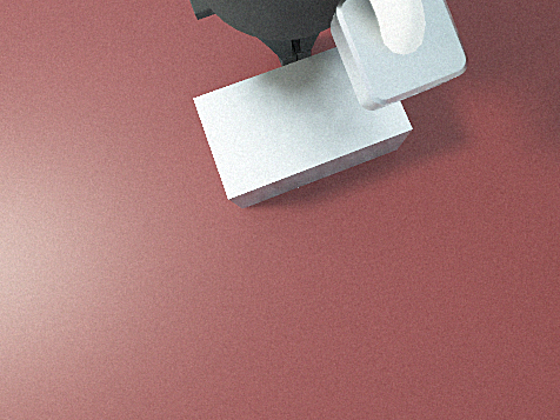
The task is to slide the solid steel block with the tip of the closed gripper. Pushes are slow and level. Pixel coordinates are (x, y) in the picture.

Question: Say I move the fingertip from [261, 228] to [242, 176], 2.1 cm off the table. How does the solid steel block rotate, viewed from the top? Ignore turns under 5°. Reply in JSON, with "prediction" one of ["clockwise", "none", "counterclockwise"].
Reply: {"prediction": "clockwise"}
